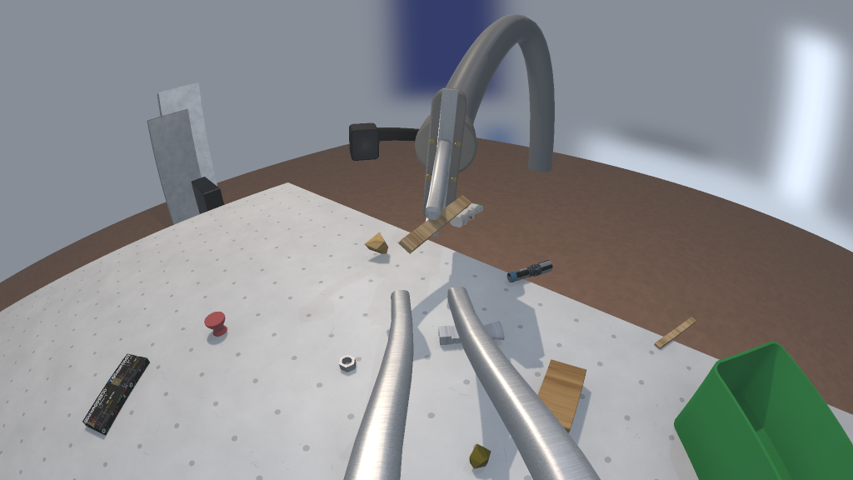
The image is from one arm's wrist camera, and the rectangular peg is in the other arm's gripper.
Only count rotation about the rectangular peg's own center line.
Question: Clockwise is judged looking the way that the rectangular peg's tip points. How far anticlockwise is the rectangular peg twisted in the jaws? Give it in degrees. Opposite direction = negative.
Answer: 26
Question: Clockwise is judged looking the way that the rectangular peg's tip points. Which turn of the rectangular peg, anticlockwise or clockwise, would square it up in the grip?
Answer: Clockwise
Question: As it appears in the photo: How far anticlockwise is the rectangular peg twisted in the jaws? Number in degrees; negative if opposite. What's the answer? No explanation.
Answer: -26
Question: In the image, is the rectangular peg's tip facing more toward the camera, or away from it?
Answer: Toward
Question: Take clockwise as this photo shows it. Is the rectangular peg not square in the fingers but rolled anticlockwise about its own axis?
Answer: No
